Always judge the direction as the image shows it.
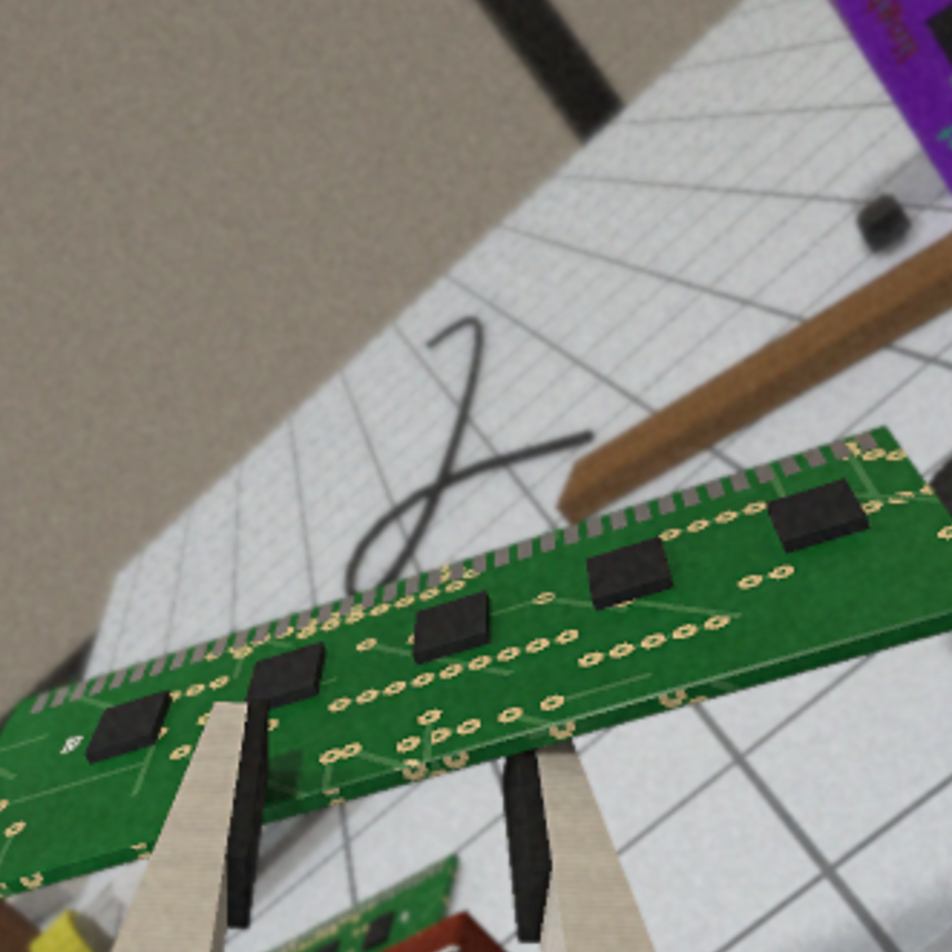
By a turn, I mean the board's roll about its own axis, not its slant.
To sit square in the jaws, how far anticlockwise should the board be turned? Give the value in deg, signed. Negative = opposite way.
-24
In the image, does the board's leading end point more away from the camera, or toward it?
away
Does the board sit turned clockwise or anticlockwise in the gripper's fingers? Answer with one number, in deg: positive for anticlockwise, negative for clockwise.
24
